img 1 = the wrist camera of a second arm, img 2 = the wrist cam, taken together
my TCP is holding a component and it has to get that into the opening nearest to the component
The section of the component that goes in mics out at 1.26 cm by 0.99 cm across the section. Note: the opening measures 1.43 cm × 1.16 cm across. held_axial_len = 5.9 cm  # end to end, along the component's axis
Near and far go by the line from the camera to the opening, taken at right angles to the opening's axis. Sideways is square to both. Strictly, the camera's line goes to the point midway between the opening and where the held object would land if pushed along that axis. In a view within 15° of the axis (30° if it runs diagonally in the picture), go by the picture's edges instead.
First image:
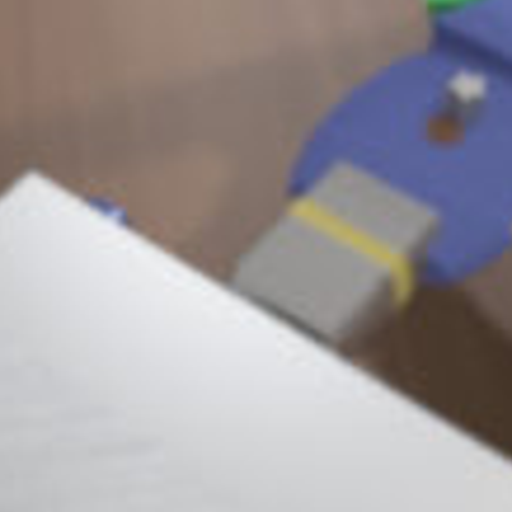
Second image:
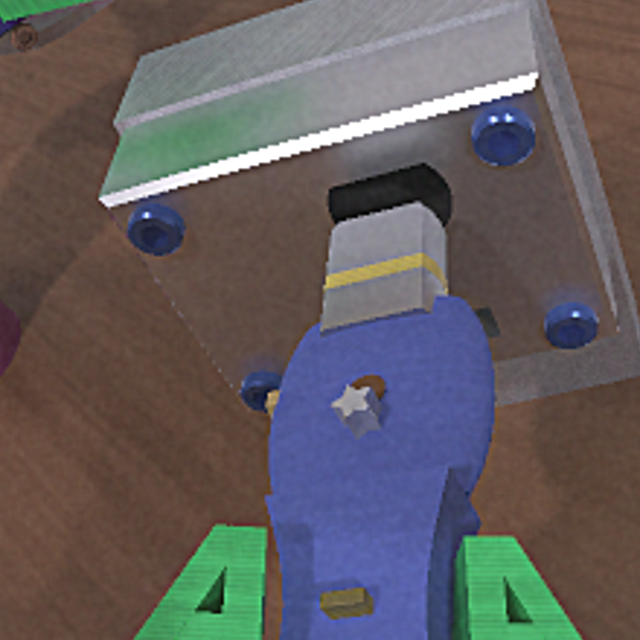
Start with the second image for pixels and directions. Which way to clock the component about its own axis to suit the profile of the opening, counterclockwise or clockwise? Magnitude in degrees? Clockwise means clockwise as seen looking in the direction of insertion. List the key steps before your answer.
Across its tip, its midline runs from (342, 244) to (437, 220)
Matched to the opening, that would run from (342, 244) to (437, 220)
So it's rolled about 0°
Final answer: 0 deg
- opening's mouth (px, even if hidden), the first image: (239, 374)
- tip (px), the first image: (276, 330)
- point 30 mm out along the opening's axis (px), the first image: (439, 162)
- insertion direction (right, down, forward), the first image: [-0.58, 0.59, -0.56]
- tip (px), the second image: (389, 233)
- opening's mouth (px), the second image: (390, 204)
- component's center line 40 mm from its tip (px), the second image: (372, 550)
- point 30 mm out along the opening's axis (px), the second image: (378, 412)
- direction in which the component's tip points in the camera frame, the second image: [0.04, -0.67, 0.75]
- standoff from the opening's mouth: 5.3 mm
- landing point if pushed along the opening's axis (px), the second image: (390, 201)
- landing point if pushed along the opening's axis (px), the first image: (237, 371)
